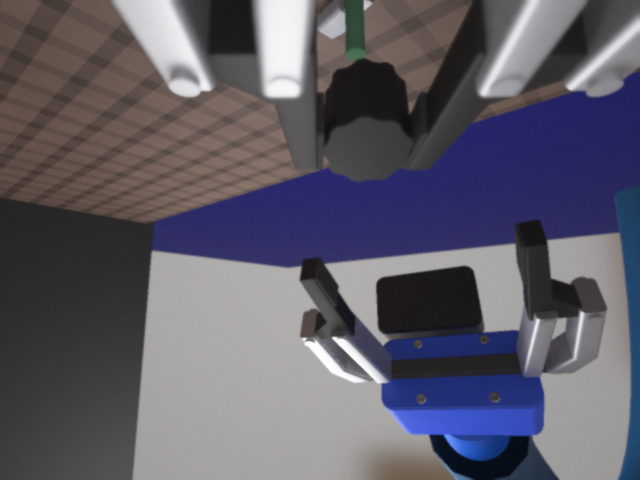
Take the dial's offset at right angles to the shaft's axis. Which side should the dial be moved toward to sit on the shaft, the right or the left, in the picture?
left
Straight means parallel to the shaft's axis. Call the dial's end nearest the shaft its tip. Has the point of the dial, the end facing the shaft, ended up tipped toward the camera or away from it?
Away from it
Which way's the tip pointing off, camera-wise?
Away from the camera.
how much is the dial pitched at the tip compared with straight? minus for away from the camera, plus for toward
-20.9°
